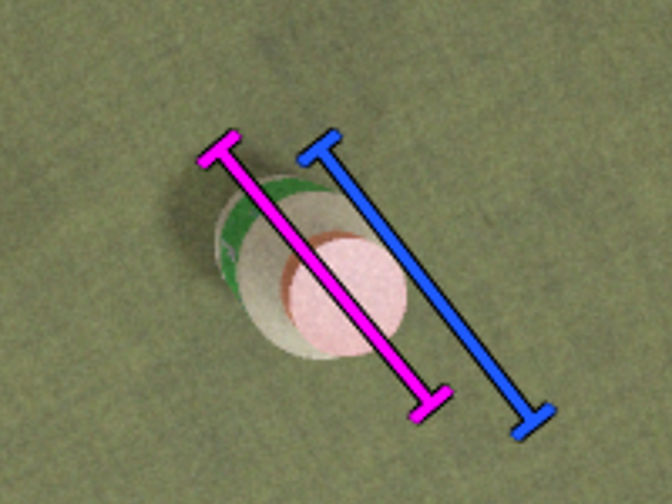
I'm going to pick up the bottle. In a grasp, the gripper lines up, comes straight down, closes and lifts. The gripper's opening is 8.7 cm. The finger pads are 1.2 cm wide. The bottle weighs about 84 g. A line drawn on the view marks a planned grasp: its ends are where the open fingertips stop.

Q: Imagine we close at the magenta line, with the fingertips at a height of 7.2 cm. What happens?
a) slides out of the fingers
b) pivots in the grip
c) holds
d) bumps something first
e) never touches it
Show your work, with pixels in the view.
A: Open fingertips: (219, 149) and (431, 404)
Way in: clear.
The fingers overlap it by 2.4 cm from their tips.
Width at the pads: 3.6 cm
Once gripped, the pads press on it about 30° from head-on.
Weight: about 84 g
Center of mass: (306, 263), 0.1 cm horizontally from the middle of where it's gripped
The pads can hold that.
Answer: c
